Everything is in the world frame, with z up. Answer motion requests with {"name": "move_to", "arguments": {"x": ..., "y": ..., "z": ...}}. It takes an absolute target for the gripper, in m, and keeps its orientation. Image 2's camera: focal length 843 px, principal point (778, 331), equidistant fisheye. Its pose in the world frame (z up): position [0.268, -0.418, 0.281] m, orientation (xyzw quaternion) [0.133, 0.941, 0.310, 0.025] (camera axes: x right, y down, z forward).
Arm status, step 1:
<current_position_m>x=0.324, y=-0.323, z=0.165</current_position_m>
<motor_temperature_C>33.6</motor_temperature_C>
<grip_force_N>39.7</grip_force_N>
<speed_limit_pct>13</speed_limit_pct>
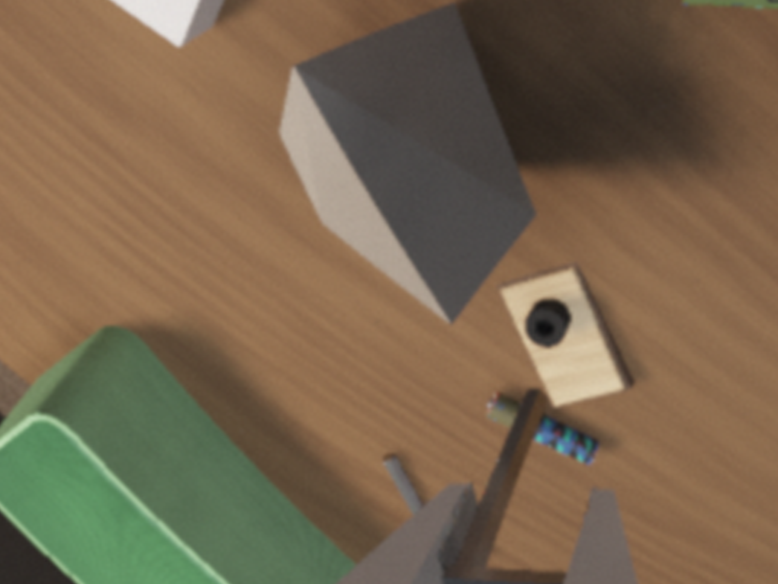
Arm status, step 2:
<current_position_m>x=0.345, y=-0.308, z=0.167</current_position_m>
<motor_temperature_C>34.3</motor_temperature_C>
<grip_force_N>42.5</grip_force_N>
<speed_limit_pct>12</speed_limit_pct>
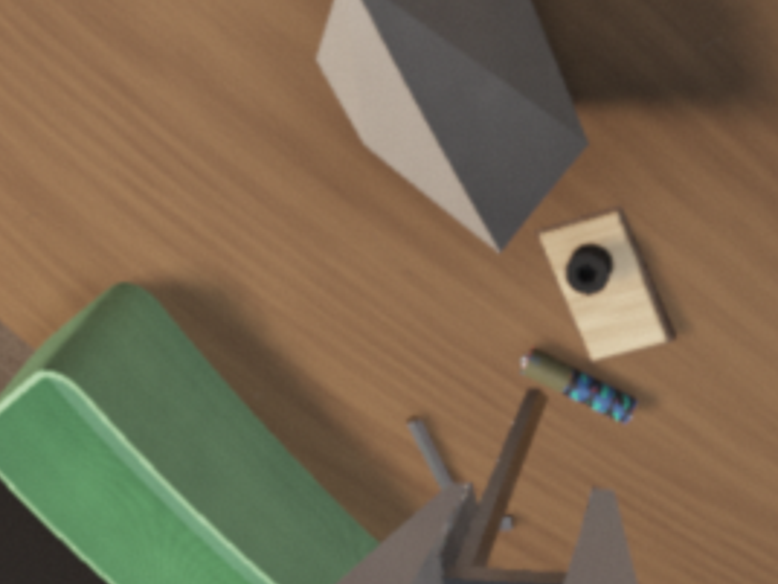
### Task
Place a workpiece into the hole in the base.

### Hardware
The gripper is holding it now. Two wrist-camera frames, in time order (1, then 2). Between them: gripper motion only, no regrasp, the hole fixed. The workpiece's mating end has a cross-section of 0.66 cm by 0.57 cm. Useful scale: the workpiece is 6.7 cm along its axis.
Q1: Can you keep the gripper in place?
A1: {"name": "move_to", "arguments": {"x": 0.345, "y": -0.308, "z": 0.167}}

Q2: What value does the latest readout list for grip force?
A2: 42.5 N

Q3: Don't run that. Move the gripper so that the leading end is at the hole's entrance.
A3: {"name": "move_to", "arguments": {"x": 0.347, "y": -0.298, "z": 0.096}}
